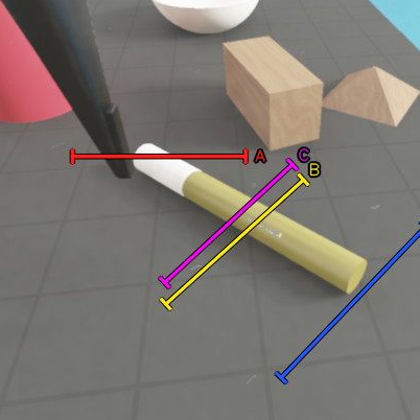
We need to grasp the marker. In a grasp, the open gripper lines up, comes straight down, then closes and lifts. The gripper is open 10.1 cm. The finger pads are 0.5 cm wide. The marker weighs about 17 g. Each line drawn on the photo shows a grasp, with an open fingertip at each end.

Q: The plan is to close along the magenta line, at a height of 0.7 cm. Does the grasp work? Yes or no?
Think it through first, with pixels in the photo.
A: Open fingertips: (164, 282) and (292, 164)
Way in: clear.
The fingers overlap it by 0.9 cm from their tips.
Width at the pads: 1.5 cm
Once gripped, the pads press on it about 5° from head-on.
Weight: about 17 g
Center of mass: (234, 207), 0.4 cm horizontally from the middle of where it's gripped
The pads can hold that.
Answer: Yes
